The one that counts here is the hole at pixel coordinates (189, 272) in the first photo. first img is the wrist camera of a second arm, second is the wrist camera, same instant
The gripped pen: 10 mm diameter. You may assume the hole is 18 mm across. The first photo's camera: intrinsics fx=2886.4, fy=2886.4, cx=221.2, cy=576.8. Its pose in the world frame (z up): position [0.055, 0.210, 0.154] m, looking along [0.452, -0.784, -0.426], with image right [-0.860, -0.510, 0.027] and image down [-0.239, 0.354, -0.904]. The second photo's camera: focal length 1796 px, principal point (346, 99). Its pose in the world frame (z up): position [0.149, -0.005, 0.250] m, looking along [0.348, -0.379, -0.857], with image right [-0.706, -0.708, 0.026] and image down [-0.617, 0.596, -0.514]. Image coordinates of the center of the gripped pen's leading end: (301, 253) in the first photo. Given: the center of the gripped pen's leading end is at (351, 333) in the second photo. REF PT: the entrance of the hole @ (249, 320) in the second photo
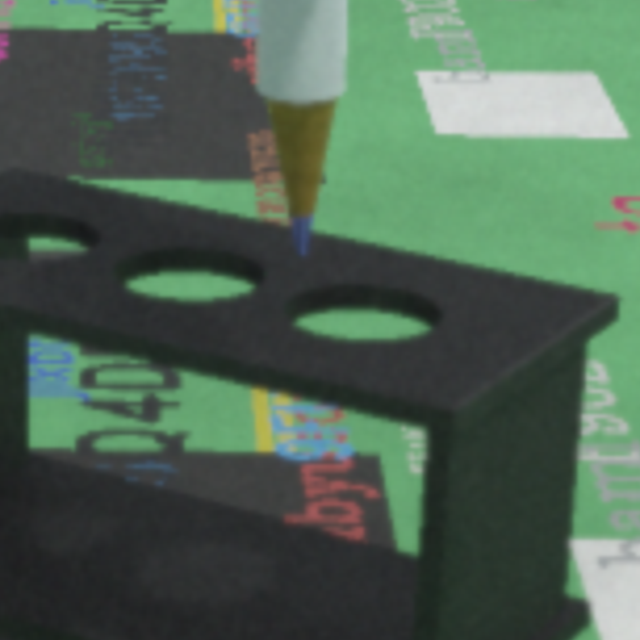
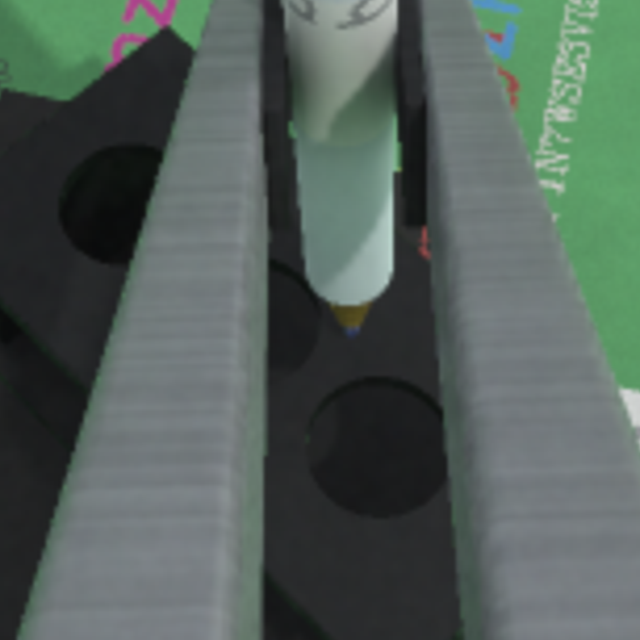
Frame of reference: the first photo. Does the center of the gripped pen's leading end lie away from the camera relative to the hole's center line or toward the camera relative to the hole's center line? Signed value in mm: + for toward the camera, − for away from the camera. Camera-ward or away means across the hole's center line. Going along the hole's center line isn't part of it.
-1
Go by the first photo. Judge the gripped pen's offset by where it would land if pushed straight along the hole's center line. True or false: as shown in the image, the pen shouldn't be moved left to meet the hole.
False
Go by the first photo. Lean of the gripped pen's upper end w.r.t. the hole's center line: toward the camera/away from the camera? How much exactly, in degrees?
1 degree toward
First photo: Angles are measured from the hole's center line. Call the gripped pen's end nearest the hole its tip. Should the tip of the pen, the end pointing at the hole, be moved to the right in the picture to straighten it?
No
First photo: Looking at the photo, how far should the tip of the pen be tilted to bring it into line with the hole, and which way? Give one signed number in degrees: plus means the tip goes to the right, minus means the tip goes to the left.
-2°
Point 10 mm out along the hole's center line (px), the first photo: (191, 190)
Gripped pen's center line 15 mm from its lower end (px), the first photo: (301, 129)
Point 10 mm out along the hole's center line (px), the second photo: (247, 286)
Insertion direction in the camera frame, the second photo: [-0.03, 0.51, 0.86]
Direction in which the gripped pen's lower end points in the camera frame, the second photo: [0.02, 0.51, 0.86]
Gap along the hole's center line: 2 mm
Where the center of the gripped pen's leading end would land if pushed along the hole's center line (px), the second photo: (350, 341)
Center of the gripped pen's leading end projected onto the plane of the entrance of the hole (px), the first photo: (300, 273)
